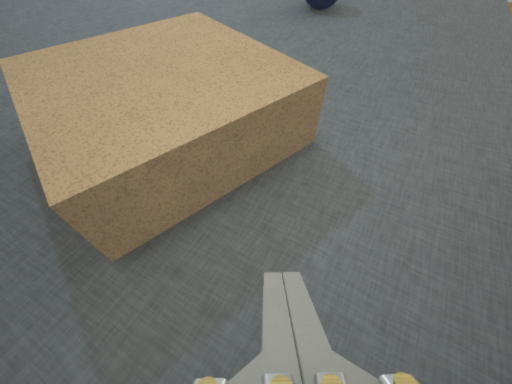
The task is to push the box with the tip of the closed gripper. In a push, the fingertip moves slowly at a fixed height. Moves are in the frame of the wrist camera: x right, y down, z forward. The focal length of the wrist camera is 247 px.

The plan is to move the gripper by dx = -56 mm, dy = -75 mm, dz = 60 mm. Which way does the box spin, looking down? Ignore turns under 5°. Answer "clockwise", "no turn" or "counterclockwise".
no turn
